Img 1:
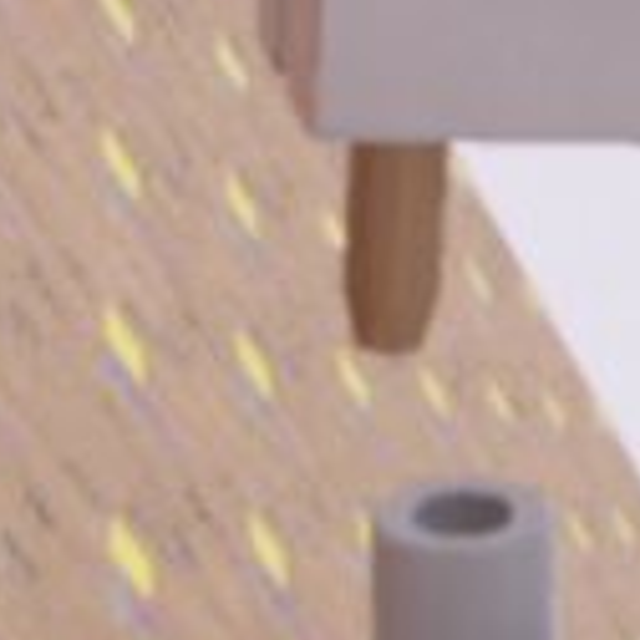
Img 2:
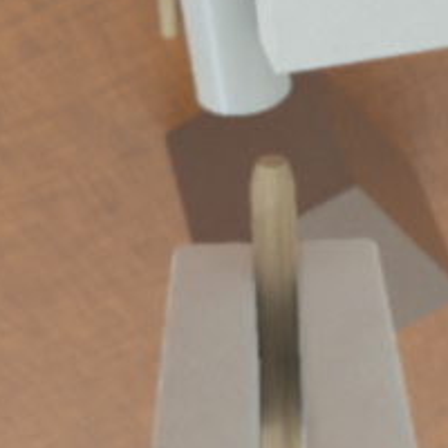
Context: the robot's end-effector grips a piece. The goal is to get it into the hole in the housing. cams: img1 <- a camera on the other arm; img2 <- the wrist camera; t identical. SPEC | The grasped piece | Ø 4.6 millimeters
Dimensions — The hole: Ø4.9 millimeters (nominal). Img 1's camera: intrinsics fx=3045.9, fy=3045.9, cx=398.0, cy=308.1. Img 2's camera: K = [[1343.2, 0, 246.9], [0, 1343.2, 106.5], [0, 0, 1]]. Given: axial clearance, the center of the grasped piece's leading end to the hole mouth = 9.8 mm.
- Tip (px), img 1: (388, 344)
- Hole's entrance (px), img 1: (462, 512)
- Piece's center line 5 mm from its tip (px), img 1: (393, 241)
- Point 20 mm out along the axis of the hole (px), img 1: (452, 122)
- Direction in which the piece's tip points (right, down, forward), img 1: [-0.05, 0.96, 0.27]
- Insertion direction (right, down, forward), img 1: [0.03, 0.92, 0.38]
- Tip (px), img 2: (271, 161)
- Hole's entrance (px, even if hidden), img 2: (245, 94)
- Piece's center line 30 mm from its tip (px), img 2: (280, 407)
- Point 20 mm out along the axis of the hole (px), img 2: (272, 263)
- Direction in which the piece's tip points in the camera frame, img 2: [-0.04, -0.93, -0.36]
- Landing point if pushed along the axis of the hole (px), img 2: (258, 77)
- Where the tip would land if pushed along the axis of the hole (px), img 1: (394, 531)
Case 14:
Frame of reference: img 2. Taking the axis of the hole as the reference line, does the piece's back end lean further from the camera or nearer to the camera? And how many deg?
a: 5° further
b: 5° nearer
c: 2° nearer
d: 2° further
b
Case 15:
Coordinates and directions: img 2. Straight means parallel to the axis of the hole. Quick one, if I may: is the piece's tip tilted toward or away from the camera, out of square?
Away
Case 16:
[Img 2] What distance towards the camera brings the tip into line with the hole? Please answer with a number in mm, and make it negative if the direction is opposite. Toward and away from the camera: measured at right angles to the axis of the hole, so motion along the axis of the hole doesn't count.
3.4
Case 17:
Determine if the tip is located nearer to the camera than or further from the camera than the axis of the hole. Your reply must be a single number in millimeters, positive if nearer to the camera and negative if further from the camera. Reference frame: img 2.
-3.4
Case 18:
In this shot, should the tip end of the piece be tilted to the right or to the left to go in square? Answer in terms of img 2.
It should be tilted to the left.
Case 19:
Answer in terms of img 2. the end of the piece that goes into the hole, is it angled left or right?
right
